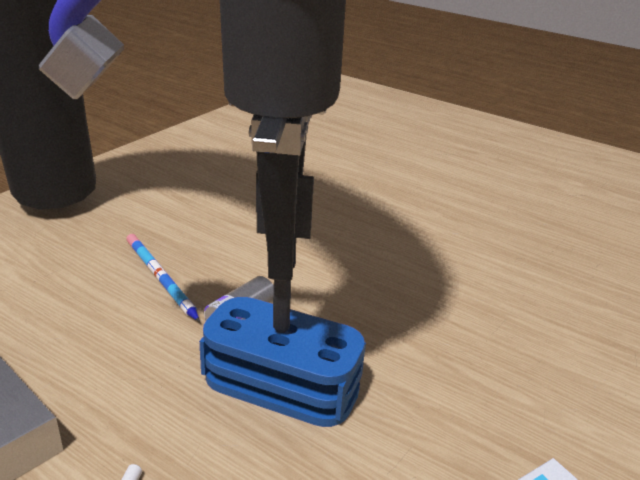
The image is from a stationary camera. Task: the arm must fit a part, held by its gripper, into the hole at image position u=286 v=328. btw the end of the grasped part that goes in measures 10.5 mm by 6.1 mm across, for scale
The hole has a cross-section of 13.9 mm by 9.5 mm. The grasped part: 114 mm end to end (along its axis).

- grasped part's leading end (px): [281, 330]
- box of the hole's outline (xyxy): [276, 322, 297, 333]
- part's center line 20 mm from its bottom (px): [281, 307]
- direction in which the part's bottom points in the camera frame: [-0.05, 0.79, 0.61]
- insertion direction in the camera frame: [-0.05, 0.85, 0.53]
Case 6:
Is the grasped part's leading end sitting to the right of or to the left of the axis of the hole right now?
left
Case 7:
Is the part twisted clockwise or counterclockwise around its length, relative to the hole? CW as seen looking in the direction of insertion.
counterclockwise
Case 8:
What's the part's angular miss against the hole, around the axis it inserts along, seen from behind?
15 degrees counterclockwise
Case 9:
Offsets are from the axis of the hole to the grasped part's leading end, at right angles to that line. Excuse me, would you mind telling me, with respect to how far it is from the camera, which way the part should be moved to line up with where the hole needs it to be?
Farther from the camera
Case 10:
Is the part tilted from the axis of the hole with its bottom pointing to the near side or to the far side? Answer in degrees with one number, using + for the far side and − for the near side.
6
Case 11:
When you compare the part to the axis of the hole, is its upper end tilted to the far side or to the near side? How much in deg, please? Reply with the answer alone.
near side, 6°
